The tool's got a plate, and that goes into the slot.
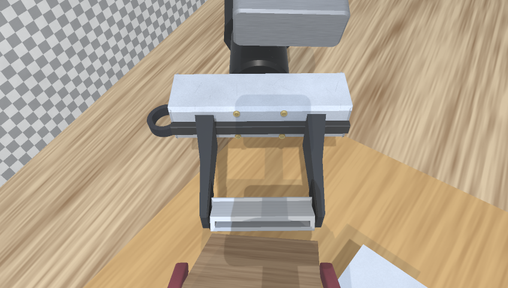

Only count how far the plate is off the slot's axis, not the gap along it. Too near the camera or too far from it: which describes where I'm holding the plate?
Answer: Too near the camera.
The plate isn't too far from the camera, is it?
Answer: No, it isn't.
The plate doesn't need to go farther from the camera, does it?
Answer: Yes, it does.
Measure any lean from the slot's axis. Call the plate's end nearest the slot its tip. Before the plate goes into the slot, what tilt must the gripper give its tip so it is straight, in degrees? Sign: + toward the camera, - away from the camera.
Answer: +6°
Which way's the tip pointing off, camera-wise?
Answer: Away from the camera.
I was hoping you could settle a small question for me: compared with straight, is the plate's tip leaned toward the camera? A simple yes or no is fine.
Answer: No
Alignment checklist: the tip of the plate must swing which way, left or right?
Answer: left
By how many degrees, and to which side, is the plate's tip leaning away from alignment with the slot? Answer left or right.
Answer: 8 degrees, right
